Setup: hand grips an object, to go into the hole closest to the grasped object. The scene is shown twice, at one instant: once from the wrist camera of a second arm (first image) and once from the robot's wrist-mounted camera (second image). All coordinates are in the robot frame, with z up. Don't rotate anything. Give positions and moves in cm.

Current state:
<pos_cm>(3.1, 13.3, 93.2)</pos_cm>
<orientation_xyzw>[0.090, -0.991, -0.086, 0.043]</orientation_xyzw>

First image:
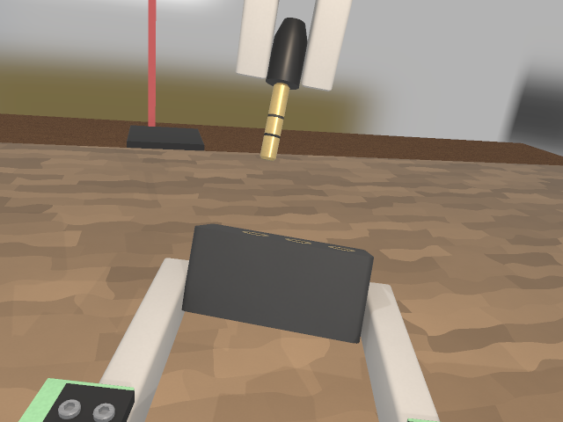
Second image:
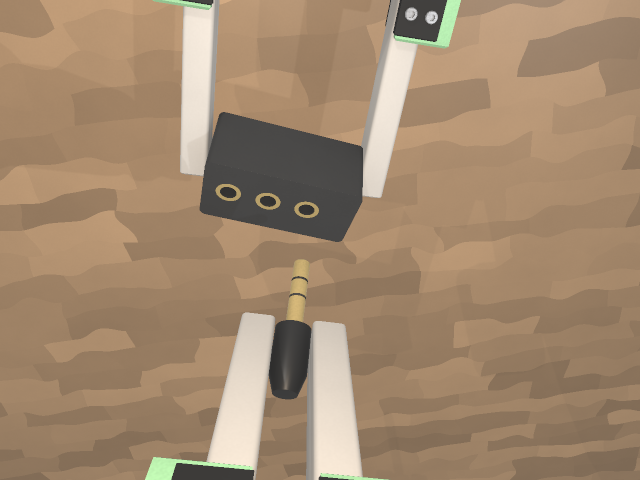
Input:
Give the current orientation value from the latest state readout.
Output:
[0.090, -0.991, -0.086, 0.043]

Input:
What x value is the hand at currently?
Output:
3.1 cm

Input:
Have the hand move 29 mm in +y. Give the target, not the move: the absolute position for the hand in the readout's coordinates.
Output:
(3.1, 16.2, 93.2)
